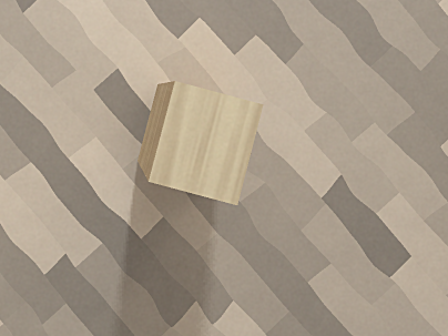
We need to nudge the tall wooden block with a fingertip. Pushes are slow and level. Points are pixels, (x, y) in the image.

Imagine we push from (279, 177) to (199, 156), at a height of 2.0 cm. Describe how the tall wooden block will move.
It slides, and turns clockwise by about 15° (seen from above).
